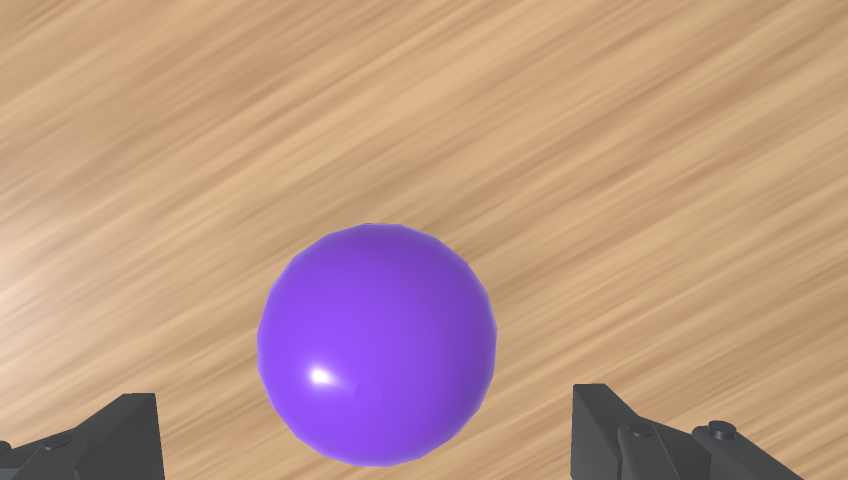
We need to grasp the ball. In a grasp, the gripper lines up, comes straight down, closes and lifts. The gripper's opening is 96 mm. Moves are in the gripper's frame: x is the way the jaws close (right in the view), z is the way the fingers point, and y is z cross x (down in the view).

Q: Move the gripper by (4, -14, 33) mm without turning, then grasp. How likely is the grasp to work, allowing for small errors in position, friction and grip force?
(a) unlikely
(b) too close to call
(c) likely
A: c

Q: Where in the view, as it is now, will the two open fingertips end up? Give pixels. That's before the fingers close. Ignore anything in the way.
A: (222, 334) and (556, 327)

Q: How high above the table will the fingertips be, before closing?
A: 28 mm

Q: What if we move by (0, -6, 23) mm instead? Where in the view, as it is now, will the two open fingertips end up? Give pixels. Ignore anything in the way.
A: (197, 373) and (549, 366)

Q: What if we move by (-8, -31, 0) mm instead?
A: (107, 312) and (538, 303)

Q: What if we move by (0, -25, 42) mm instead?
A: (216, 289) and (536, 283)
